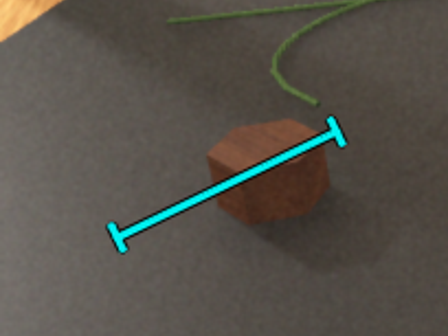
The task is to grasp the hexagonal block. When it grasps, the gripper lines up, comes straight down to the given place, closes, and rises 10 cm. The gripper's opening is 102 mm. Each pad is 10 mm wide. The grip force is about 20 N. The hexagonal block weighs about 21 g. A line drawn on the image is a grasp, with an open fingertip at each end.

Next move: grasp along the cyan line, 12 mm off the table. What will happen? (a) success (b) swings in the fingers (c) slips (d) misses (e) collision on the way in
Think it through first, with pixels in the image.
Open fingertips: (117, 237) and (336, 131)
Way in: clear.
The fingers overlap it by 13 mm from their tips.
Width at the pads: 39 mm
Once gripped, the pads press on it head-on.
Weight: about 21 g
Center of mass: (270, 170), 6 mm horizontally from the middle of where it's gripped
The pads can hold that.
Answer: a
